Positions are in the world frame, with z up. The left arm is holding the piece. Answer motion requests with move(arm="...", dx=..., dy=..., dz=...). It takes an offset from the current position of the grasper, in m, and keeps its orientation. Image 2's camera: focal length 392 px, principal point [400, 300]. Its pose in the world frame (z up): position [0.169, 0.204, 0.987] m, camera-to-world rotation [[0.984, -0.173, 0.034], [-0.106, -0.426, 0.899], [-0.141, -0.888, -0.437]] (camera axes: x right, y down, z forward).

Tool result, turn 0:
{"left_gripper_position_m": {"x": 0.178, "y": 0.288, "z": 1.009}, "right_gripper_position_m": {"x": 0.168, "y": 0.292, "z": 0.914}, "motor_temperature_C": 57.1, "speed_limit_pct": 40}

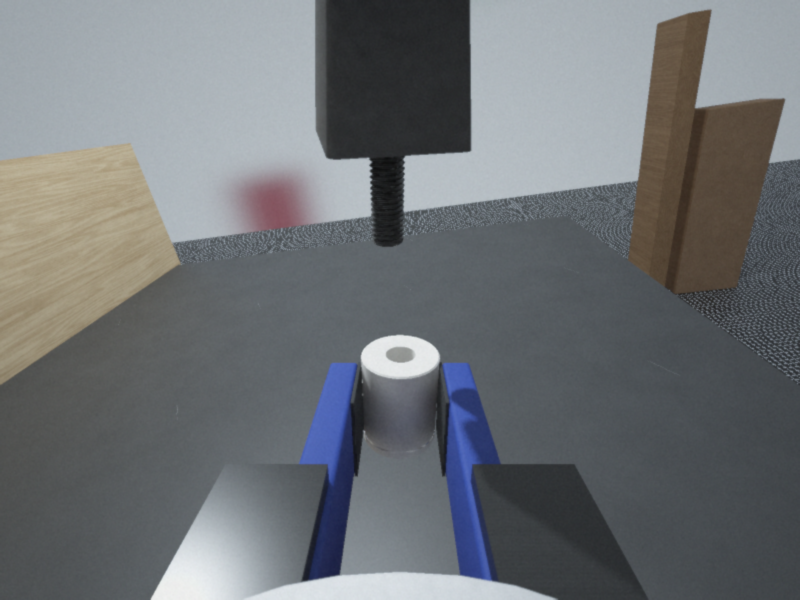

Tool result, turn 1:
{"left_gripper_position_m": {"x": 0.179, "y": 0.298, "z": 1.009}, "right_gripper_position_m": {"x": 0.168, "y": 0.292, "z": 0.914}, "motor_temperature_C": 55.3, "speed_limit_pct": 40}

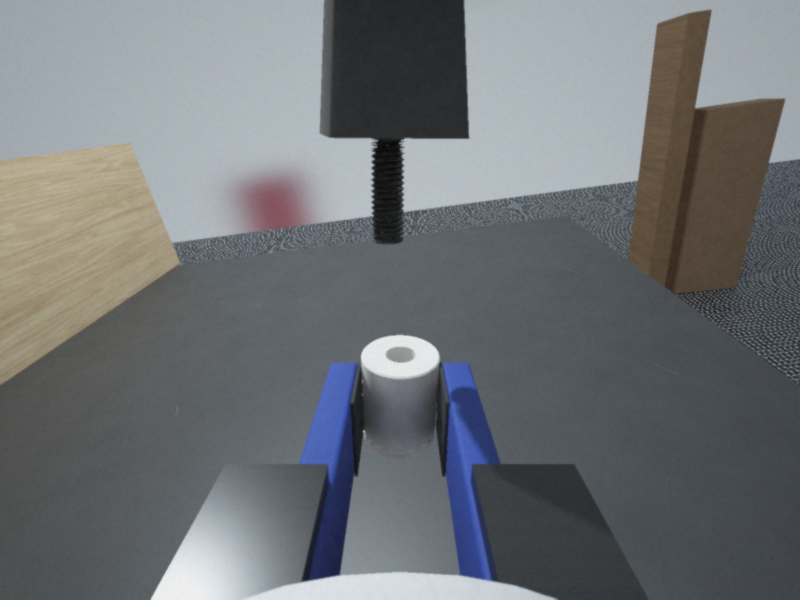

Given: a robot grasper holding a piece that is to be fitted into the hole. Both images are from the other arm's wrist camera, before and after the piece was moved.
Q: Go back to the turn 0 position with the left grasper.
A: move(arm="left", dx=-0.001, dy=-0.010, dz=0.000)

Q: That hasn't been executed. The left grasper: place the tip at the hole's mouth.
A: move(arm="left", dx=-0.002, dy=-0.003, dz=-0.032)

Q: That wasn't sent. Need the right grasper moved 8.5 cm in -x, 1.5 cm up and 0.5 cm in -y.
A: move(arm="right", dx=-0.085, dy=-0.005, dz=0.015)
